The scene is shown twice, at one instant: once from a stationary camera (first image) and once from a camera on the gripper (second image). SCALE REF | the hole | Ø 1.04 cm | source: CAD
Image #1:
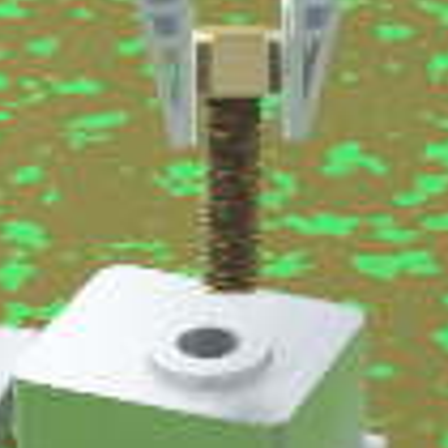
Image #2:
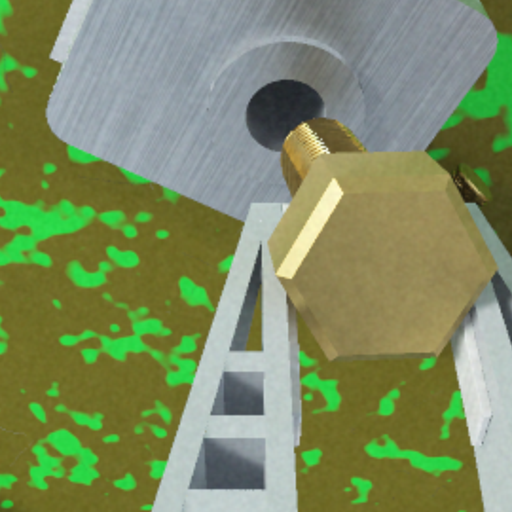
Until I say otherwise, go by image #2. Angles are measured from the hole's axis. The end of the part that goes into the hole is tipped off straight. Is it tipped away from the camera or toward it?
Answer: away
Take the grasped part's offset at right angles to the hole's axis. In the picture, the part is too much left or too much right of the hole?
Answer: Too much right
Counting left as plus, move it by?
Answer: 3.7 mm
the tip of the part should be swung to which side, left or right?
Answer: right
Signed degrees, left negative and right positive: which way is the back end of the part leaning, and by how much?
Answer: +5°
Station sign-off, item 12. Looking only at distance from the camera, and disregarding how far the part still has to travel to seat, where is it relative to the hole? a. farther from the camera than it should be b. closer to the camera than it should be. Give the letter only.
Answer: a
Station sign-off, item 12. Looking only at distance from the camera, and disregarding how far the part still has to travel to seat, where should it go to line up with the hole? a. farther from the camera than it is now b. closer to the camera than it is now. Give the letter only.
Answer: b
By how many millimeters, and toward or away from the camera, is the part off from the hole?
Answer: 0.9 mm away from the camera.
